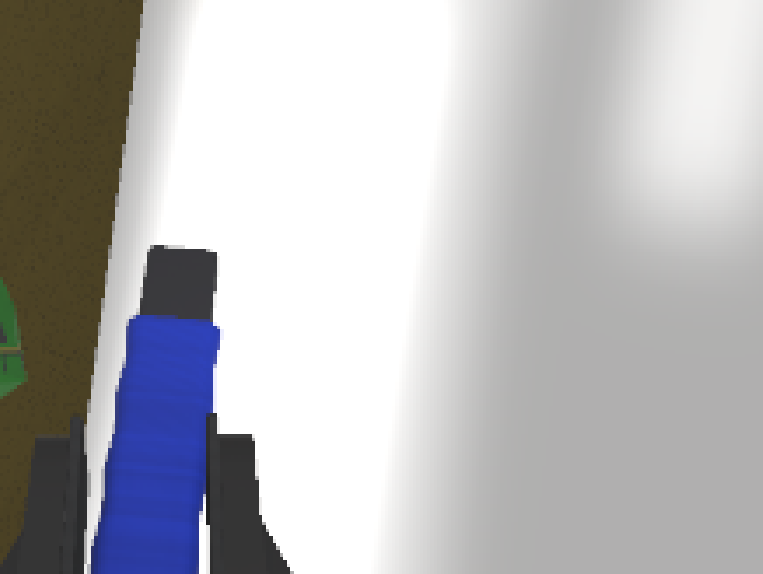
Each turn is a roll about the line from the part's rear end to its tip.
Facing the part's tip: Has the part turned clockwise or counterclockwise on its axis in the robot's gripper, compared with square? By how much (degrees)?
0°
